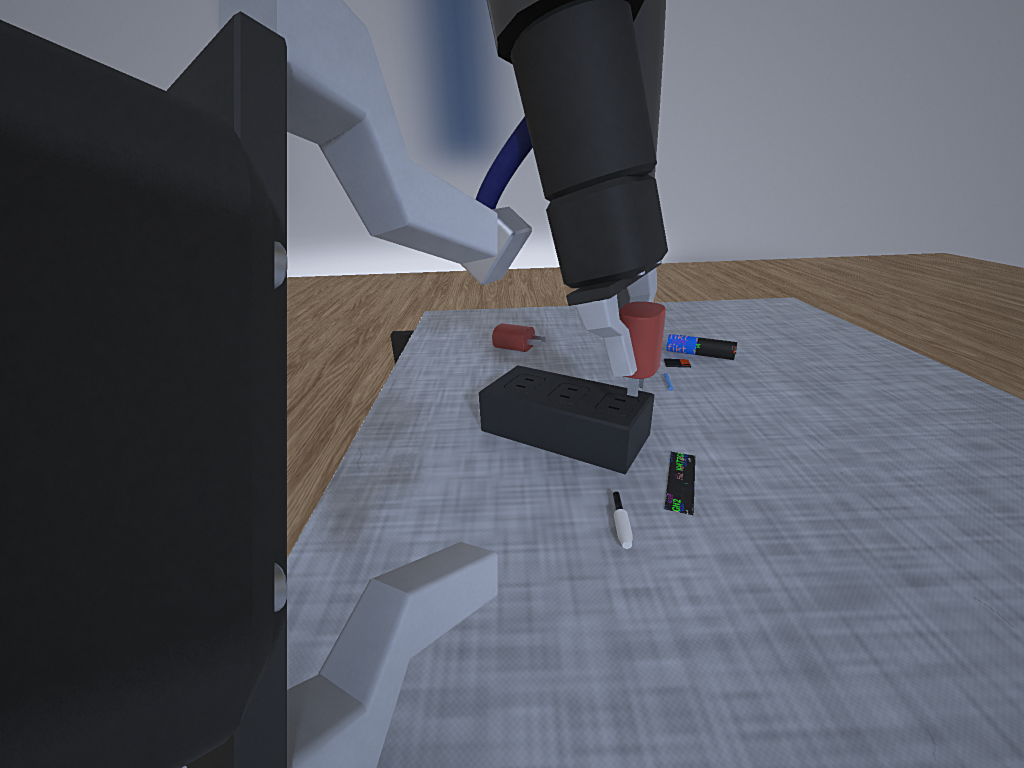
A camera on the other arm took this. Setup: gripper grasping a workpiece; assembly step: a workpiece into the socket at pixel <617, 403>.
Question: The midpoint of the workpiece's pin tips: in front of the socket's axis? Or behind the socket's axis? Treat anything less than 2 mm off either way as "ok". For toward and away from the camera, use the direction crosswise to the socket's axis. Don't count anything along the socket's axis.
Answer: In front
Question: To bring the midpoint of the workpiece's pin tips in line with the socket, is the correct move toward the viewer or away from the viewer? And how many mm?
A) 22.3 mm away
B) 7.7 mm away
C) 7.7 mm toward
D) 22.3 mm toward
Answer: B
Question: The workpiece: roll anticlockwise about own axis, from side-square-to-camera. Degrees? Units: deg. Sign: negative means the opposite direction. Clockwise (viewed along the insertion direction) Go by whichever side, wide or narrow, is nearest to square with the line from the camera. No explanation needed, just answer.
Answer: -16
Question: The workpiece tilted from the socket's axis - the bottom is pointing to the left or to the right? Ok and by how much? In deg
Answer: Right, 1 degree
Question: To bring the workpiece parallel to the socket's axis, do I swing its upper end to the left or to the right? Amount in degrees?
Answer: Right, 1 degree
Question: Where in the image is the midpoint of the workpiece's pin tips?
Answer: [635, 391]
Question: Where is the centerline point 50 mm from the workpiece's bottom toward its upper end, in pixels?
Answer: [641, 316]
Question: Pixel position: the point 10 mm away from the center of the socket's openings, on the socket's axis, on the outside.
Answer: [618, 390]
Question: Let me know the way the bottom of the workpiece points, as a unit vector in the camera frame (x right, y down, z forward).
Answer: [0.06, 0.89, 0.46]
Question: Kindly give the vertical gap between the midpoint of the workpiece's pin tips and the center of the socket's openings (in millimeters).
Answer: 14.3 mm
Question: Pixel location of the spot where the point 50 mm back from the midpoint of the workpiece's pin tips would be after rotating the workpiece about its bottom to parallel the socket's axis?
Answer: [642, 315]
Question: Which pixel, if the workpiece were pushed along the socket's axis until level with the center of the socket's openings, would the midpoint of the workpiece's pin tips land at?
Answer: [633, 411]
